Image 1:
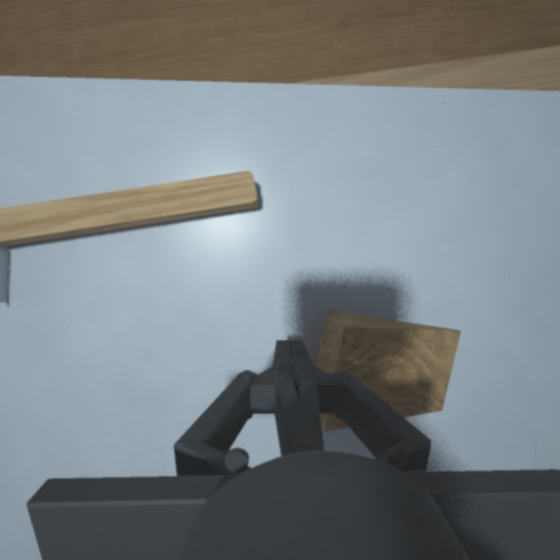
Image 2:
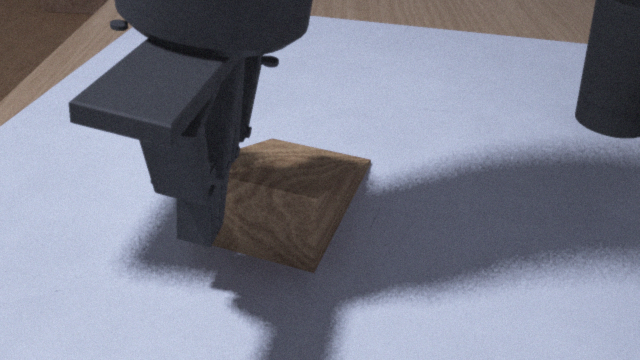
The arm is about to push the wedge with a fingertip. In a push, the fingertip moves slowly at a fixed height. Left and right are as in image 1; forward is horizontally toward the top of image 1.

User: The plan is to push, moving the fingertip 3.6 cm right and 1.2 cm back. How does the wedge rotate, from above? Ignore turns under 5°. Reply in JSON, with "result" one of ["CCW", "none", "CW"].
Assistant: {"result": "none"}

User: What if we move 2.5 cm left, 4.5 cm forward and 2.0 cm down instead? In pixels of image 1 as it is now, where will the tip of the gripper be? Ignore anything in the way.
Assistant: (247, 270)
